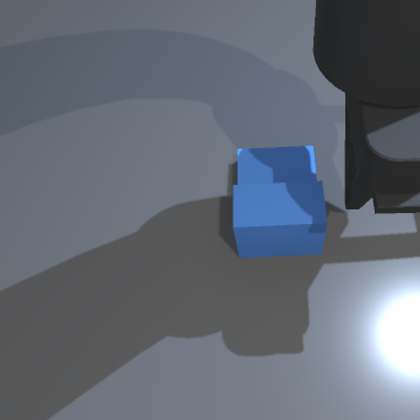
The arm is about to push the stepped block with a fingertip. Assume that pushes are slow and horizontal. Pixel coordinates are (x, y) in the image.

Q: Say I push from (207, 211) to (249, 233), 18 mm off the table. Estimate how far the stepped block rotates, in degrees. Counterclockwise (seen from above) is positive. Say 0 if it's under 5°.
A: 16
